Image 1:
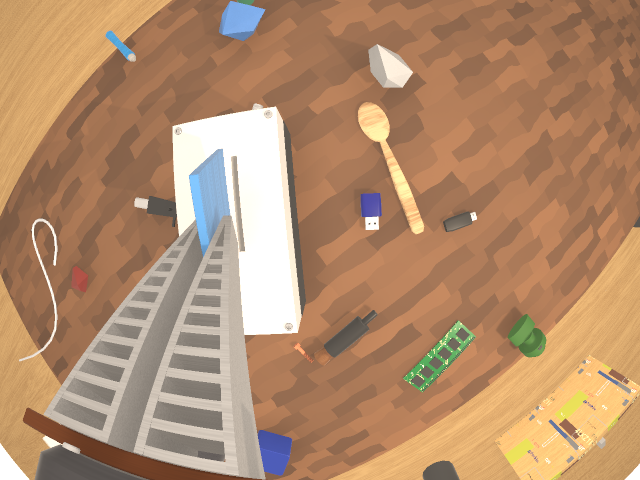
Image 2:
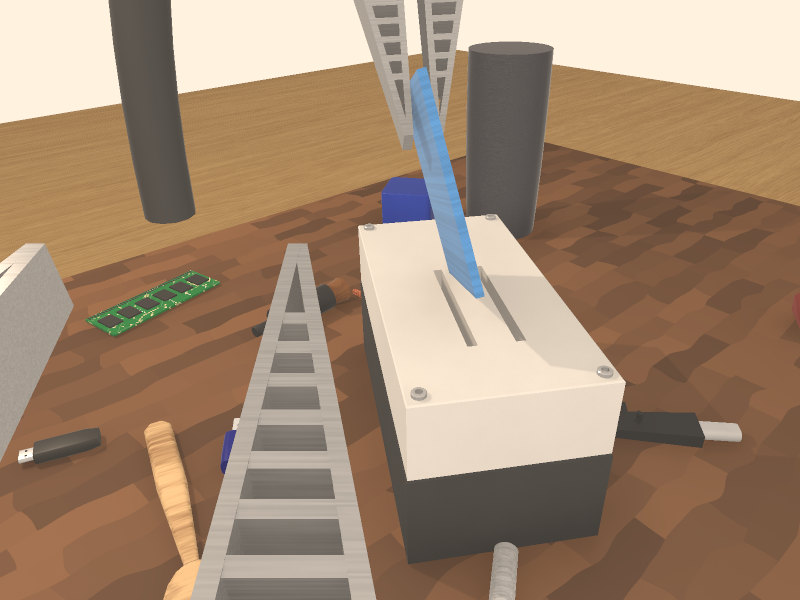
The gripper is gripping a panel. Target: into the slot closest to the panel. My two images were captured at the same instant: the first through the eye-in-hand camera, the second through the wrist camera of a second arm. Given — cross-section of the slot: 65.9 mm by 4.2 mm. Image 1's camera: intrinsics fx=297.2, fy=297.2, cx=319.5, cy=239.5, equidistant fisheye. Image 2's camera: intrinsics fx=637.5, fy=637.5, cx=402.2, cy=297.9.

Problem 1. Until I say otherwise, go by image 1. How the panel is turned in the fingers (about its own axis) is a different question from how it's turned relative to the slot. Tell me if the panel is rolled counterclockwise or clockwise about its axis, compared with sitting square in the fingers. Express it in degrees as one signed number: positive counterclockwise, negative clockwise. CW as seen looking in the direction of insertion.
+1

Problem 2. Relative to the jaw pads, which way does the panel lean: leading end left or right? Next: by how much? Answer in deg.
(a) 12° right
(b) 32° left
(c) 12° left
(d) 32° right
c

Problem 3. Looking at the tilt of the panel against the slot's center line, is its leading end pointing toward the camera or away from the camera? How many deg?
Away, 16°

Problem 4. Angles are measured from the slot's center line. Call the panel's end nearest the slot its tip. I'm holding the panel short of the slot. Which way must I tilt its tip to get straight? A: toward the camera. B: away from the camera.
A

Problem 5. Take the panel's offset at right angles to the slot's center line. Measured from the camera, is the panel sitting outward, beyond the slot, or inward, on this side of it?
Outward

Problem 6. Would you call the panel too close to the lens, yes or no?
No

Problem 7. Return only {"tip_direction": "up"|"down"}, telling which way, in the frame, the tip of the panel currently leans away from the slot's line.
{"tip_direction": "up"}

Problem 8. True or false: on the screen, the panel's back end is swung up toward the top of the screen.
False
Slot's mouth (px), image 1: (237, 203)
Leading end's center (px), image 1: (225, 198)
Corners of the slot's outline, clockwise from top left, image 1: (230, 156), (236, 155), (245, 251), (239, 251)
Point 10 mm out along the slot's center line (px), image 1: (232, 203)
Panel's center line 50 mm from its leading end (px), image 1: (216, 226)
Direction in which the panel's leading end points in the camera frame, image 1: [-0.21, -0.40, 0.89]
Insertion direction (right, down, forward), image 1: [0.02, -0.10, 1.00]
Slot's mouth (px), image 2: (453, 304)
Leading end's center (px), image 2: (464, 283)
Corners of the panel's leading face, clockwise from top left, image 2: (449, 273), (456, 271), (484, 296), (475, 299)
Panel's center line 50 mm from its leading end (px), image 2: (434, 166)
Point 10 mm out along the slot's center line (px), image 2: (453, 283)
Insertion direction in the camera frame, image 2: [0.02, 0.87, 0.50]
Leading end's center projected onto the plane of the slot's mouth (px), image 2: (464, 306)
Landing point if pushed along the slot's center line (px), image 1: (231, 199)

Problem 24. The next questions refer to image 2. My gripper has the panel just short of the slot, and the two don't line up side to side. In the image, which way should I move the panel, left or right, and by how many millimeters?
Left, 4.7 mm
